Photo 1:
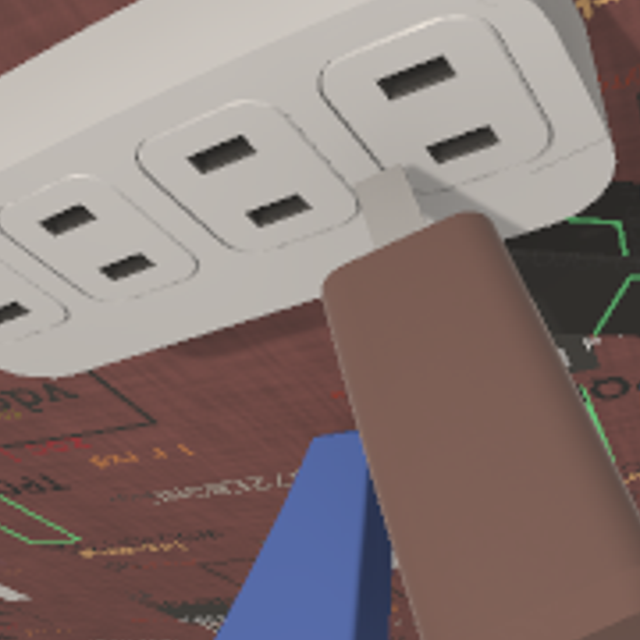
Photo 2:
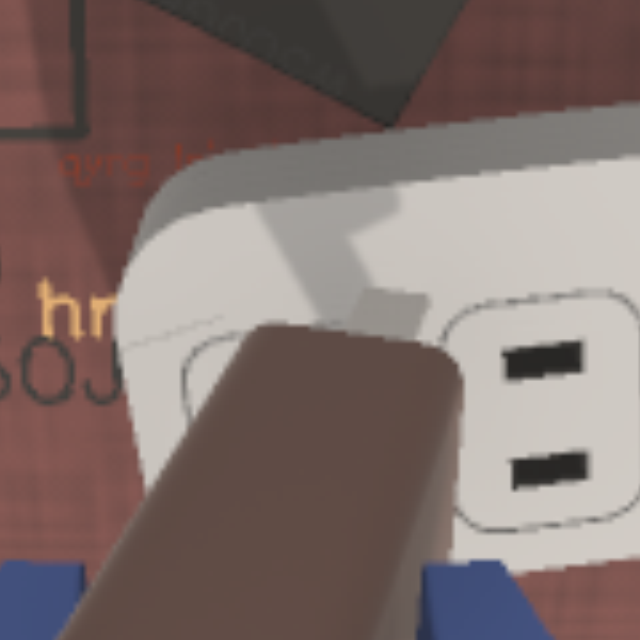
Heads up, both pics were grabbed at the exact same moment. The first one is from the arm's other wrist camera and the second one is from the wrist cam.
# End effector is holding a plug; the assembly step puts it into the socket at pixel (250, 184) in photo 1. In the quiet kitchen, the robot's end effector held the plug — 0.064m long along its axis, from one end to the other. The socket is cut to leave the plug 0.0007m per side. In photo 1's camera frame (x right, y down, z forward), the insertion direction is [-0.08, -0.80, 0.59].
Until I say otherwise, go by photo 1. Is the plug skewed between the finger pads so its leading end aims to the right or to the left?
left
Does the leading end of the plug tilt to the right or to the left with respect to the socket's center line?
left
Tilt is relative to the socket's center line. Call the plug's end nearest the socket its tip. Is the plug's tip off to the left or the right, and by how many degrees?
The left, 11°
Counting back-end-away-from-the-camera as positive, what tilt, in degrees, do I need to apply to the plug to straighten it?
14 degrees
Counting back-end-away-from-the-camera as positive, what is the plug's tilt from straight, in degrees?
-14 degrees
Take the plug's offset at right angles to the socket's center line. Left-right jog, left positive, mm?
18.5 mm
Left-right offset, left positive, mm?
-18.5 mm
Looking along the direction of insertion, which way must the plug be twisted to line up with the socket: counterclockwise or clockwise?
counterclockwise
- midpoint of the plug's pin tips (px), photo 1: [396, 211]
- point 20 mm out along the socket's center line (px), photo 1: [239, 319]
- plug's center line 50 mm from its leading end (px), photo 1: [528, 547]
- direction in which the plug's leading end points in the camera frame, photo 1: [-0.30, -0.62, 0.72]
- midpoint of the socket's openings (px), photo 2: [547, 416]
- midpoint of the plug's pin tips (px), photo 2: [395, 351]
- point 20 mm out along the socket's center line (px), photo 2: [581, 508]
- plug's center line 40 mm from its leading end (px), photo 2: [281, 609]
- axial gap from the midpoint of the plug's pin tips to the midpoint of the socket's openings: 3.0 mm
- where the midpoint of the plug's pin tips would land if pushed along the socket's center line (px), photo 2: [393, 340]
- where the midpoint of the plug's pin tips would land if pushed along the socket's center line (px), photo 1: [395, 193]
